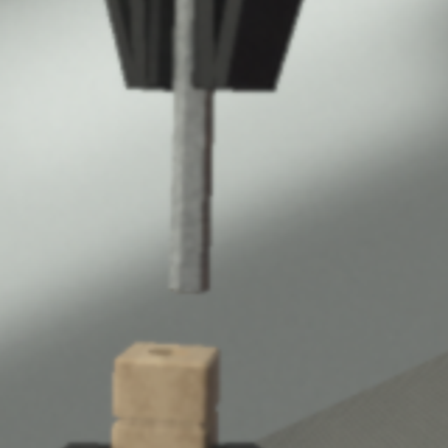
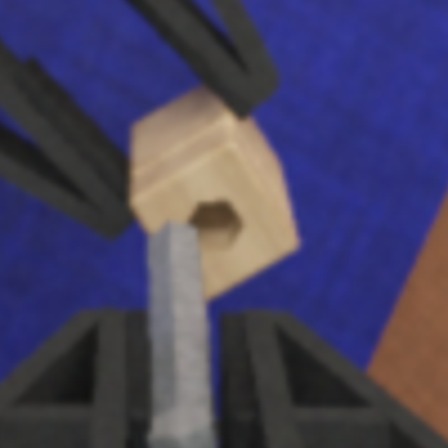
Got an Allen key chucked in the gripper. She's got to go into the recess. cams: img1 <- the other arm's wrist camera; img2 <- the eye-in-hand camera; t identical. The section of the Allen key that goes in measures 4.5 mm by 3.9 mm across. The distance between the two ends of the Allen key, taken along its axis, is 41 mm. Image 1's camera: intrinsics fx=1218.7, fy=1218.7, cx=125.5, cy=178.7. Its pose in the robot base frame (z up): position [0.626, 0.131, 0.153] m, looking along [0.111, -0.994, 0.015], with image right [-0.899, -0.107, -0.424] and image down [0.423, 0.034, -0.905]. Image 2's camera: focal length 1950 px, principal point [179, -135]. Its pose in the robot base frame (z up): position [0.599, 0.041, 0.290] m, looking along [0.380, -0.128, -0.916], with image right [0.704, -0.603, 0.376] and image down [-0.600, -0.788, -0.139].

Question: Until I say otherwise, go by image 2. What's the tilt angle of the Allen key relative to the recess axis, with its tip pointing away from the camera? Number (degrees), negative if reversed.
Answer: 0
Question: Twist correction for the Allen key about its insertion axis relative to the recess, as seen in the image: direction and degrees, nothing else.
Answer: counterclockwise 20°
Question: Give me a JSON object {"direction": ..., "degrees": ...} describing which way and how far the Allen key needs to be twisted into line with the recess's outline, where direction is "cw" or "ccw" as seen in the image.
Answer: {"direction": "ccw", "degrees": 20}
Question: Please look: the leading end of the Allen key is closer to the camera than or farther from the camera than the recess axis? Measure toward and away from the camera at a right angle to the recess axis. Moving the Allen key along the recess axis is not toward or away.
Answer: Closer
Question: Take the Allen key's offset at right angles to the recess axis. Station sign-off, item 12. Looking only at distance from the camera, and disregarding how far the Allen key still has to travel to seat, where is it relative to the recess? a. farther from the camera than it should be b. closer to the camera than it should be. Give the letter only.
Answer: b
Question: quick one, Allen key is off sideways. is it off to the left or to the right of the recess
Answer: to the left
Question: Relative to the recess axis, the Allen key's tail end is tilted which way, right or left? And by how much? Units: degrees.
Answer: 0°
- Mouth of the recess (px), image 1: [169, 352]
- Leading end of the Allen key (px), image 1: [189, 291]
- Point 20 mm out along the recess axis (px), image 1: [173, 176]
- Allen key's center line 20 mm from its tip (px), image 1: [193, 109]
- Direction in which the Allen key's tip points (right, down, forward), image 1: [-0.03, 1.00, 0.04]
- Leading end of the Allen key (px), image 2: [174, 245]
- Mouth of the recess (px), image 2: [214, 225]
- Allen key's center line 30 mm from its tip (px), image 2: [182, 399]
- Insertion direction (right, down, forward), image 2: [-0.02, -0.15, 0.99]
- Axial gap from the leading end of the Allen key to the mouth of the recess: 0.74 cm
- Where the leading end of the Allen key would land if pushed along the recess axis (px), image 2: [173, 215]
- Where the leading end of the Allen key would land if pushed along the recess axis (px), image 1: [187, 357]
